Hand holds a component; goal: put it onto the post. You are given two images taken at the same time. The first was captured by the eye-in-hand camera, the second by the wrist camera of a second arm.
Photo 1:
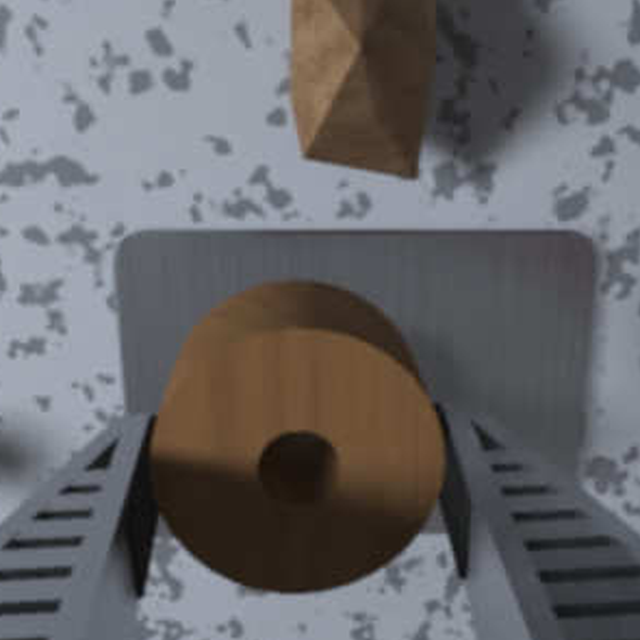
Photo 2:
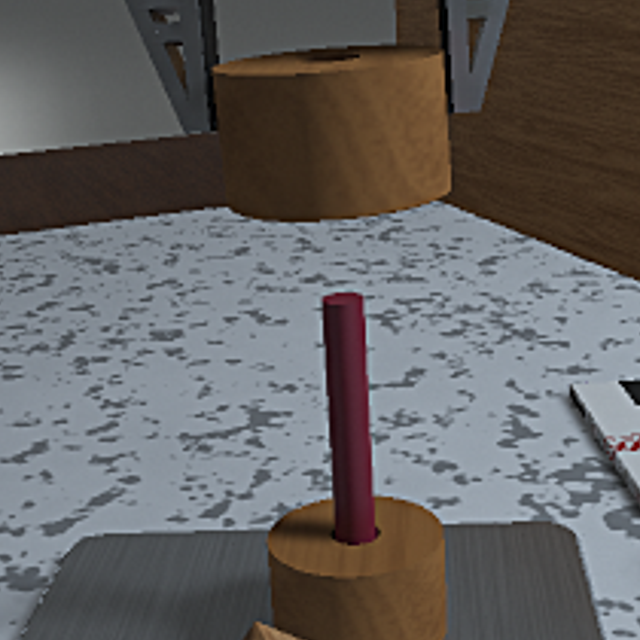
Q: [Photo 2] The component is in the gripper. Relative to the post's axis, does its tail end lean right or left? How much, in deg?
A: 2 deg left
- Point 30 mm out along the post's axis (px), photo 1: [317, 623]
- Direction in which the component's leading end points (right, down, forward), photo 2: [0.08, 0.96, 0.27]
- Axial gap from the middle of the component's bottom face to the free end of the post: 26.6 mm
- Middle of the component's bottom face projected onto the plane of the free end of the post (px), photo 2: [348, 359]
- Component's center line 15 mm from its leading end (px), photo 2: [331, 98]
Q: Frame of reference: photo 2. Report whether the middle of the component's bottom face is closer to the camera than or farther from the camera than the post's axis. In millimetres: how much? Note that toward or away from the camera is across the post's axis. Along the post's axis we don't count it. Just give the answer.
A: 34.5 mm closer
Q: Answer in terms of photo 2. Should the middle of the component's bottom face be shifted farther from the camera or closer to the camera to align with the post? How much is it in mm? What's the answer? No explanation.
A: 34.5 mm farther
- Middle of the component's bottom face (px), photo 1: [296, 399]
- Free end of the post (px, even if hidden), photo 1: [316, 519]
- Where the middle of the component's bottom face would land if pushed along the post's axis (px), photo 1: [298, 337]
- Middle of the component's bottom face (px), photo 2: [339, 195]
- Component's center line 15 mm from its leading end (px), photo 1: [298, 446]
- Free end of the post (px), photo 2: [342, 298]
